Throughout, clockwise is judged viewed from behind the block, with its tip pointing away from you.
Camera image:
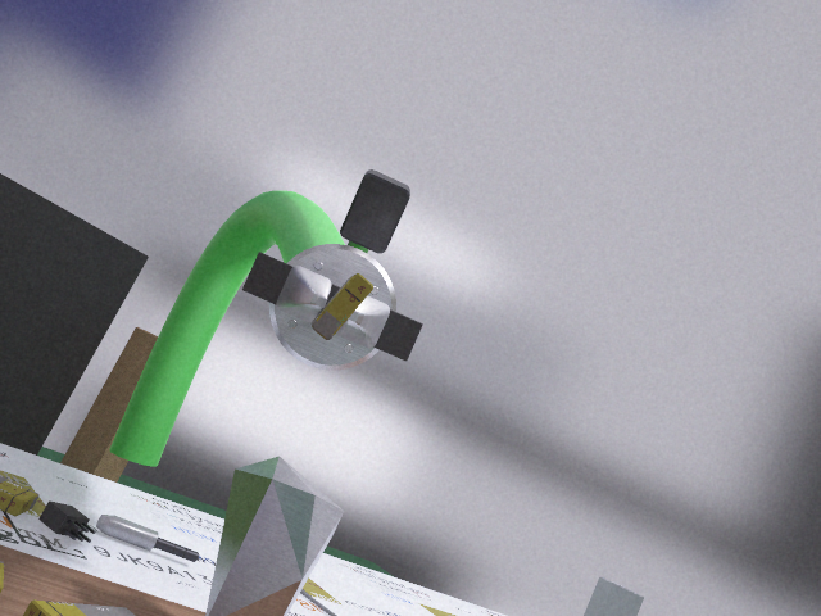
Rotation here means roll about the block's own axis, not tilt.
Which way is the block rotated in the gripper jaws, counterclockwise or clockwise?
Counterclockwise

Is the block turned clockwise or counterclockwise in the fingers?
Counterclockwise
